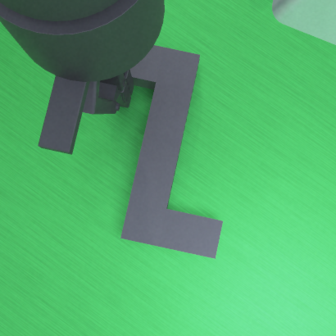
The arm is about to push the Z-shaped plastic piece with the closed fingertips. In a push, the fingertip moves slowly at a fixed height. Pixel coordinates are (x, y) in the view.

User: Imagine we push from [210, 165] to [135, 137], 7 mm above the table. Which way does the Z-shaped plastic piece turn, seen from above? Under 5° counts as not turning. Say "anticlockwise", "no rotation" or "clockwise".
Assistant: no rotation

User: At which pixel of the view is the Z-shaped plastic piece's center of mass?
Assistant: [161, 147]

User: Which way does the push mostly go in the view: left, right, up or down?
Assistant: left
